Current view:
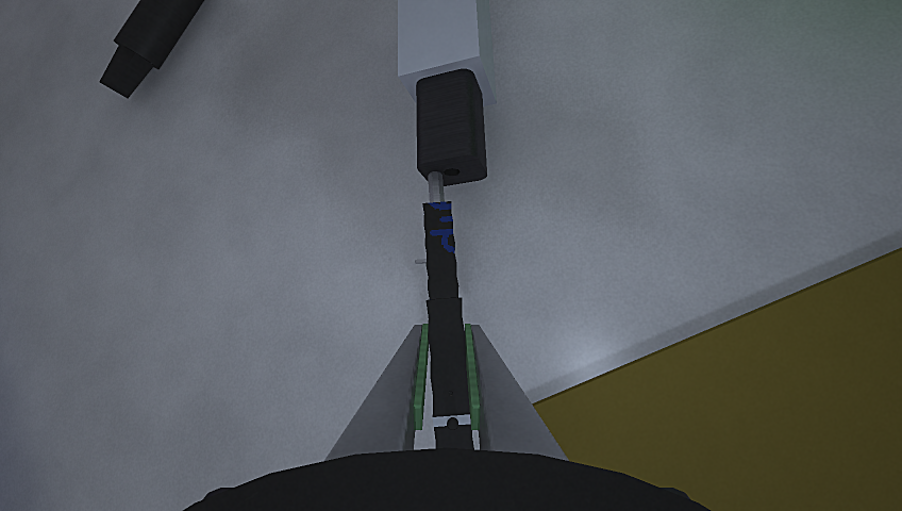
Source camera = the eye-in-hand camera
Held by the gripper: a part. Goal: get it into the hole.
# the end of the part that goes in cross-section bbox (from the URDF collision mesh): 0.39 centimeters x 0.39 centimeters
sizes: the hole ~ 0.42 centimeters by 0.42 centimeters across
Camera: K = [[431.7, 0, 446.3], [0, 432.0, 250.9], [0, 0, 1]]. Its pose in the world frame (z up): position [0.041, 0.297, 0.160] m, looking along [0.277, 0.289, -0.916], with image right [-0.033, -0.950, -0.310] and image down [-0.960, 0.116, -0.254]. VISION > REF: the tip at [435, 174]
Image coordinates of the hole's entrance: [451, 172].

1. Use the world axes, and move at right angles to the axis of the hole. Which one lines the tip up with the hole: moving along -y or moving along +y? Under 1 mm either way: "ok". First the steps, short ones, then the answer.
Move right ≈ 4.5 mm, along [0.00, -0.95, -0.30]
Move farther from the camera ≈ -0.2 mm, along [0.00, 0.30, -0.95]
y: 4.5 × -0.95 + -0.2 × 0.3 = -4.3 mm
Answer: -y

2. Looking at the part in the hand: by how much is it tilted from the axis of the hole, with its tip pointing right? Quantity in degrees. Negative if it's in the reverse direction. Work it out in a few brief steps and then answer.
Tip at [435, 174]
50 mm back along its center line: [448, 365]
If it were straight, that would be at [439, 367]
The difference has a component of 9.0 px right
At about 4.31 px/mm, that's 9.0 / 4.31 = 2.1 mm
Its rear end leans asin(2.1 / 50) = 2° that way, so its tip points left
Answer: -2

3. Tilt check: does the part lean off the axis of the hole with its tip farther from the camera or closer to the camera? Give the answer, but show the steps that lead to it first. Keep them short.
If it were straight, the part would be seen about 64° from end-on
It's seen about 59° from end-on
Its rear end leans 64 - 59 = 5° closer to the camera, so its tip points farther from the camera
Answer: farther

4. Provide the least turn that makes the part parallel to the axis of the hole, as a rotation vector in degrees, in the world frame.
[0, -4, -4]

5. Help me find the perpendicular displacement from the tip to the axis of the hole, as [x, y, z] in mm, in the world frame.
[0.0, -4.4, -1.2]
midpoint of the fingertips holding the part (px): [446, 332]
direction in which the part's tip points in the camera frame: [-0.07, -0.93, 0.35]

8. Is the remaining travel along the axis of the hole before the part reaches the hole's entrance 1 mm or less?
yes
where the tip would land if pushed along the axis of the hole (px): [435, 173]
